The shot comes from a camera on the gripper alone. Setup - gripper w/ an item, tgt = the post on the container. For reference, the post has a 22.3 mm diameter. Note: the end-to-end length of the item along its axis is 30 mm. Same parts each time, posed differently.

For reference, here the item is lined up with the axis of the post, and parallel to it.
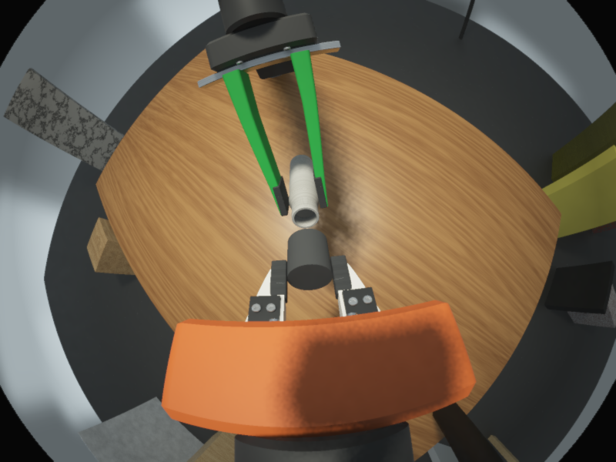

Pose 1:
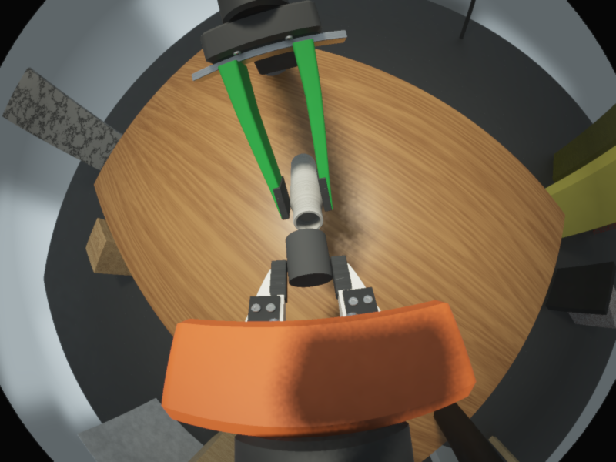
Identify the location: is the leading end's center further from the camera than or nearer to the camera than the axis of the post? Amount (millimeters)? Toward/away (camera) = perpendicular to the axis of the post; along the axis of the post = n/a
Further, 1.3 mm
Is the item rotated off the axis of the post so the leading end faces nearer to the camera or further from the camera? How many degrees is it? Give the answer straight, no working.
Nearer, 17 degrees
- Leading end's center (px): (305, 238)

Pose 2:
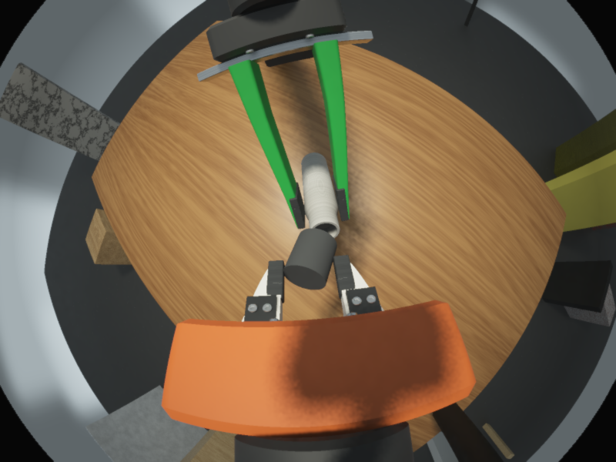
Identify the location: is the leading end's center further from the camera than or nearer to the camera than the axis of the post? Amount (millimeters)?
Nearer, 1.0 mm
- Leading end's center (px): (317, 242)

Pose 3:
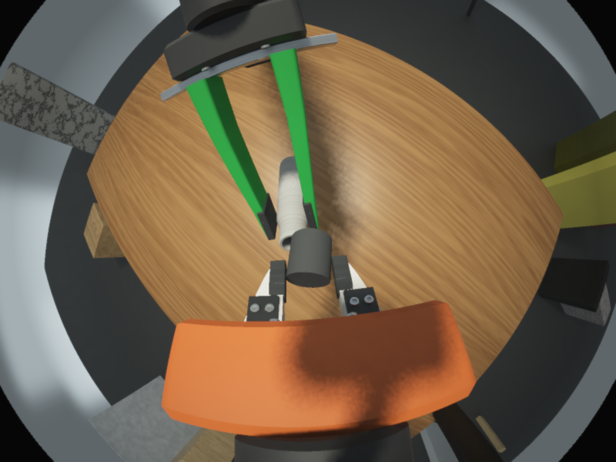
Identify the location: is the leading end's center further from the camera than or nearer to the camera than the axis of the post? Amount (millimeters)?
Nearer, 9.8 mm
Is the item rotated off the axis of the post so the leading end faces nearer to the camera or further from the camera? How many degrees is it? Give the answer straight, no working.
Nearer, 6 degrees
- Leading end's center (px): (311, 239)

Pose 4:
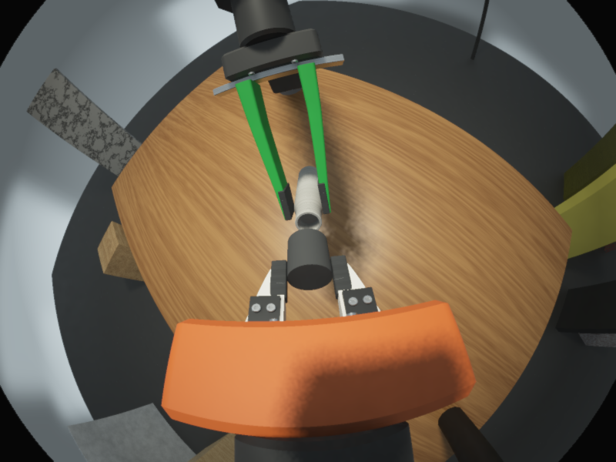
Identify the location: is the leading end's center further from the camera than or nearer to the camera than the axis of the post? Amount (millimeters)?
Nearer, 3.0 mm
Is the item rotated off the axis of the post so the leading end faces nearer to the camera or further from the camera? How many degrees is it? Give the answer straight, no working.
Nearer, 5 degrees
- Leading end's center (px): (307, 242)

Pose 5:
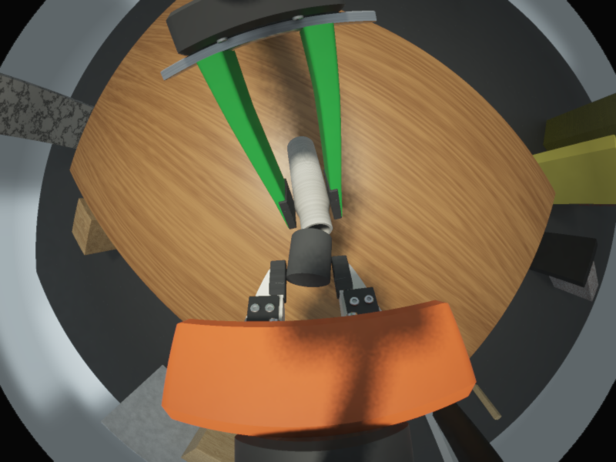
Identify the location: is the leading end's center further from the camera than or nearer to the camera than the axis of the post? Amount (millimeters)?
Nearer, 0.8 mm
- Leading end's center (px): (311, 238)
